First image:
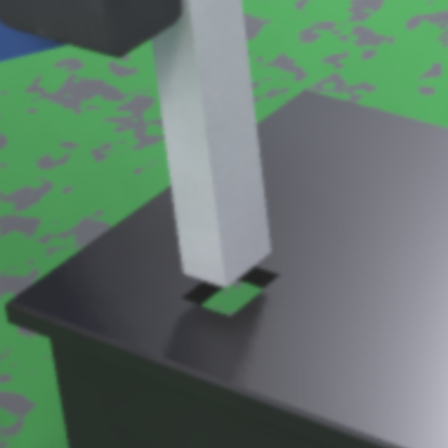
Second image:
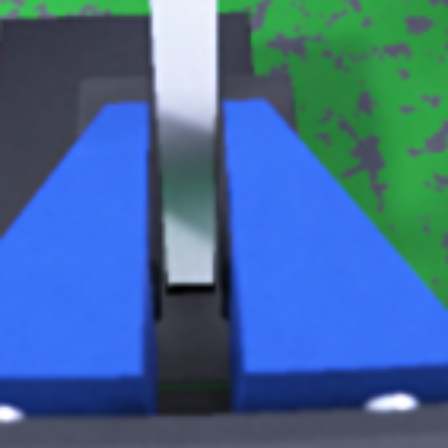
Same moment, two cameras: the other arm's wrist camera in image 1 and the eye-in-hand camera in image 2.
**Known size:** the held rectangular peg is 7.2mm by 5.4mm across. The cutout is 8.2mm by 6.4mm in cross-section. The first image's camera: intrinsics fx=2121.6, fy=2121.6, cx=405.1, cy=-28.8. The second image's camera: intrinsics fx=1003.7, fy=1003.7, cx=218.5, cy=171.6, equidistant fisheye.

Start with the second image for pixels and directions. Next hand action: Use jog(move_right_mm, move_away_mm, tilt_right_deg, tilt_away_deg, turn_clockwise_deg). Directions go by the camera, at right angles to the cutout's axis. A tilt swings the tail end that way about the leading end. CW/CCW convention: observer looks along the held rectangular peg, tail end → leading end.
jog(-0.1, 0.0, 0, 0, 0)
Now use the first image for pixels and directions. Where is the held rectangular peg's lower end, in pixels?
(227, 262)
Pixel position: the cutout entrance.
(231, 286)
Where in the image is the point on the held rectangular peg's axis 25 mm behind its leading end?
(199, 38)
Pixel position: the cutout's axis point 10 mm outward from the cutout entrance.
(220, 200)
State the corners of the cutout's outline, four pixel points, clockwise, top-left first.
(180, 298), (231, 258), (281, 274), (230, 315)
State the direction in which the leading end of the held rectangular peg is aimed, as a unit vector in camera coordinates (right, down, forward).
[0.07, 0.90, 0.42]
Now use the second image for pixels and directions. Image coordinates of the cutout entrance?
(190, 277)
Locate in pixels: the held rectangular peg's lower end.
(190, 268)
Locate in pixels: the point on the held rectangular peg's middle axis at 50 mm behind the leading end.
(185, 58)
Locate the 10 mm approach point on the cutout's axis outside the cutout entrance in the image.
(189, 245)
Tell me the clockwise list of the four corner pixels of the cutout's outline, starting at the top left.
(165, 261), (214, 260), (215, 293), (165, 295)
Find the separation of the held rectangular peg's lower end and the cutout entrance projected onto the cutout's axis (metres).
0.0029 m
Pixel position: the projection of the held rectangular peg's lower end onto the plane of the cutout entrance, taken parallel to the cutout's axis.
(190, 277)
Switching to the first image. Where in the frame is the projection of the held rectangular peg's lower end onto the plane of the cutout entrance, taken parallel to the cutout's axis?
(230, 286)
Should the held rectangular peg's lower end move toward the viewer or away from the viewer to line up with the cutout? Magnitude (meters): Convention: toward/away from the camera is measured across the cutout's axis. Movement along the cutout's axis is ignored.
Away, 0.0001 m
